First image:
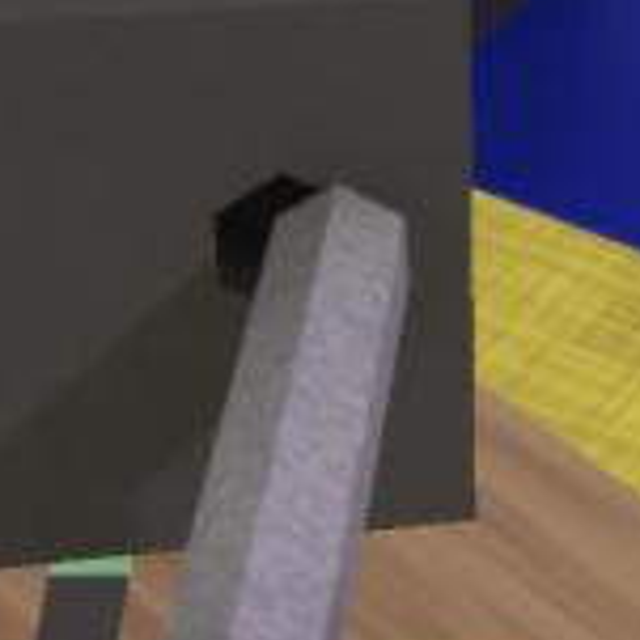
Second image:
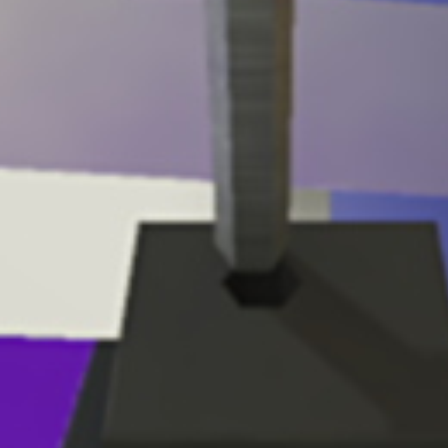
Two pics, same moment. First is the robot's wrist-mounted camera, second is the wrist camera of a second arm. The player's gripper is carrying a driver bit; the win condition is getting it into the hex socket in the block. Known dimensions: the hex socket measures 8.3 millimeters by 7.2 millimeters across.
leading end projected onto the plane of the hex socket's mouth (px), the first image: (337, 224)

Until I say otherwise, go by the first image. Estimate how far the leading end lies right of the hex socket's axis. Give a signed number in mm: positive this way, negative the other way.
2.9

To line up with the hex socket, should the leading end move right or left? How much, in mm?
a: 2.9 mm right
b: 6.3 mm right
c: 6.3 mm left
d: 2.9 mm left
d

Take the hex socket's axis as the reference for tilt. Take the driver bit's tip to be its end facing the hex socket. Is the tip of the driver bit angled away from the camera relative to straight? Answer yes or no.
yes

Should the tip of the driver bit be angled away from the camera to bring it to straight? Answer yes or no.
no
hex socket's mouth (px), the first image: (285, 244)
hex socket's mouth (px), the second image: (261, 282)
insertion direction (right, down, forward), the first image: [-0.24, -0.61, 0.75]
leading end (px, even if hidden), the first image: (344, 246)
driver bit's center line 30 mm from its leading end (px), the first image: (267, 587)
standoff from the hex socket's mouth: 2.4 mm
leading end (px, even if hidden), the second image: (252, 244)
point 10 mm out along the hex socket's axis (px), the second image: (261, 202)
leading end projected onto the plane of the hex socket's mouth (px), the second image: (253, 263)
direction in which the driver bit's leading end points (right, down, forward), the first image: [0.01, -0.63, 0.78]
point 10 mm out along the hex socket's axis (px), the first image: (311, 341)

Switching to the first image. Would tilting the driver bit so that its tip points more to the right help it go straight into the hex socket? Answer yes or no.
no
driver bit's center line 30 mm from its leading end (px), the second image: (249, 34)
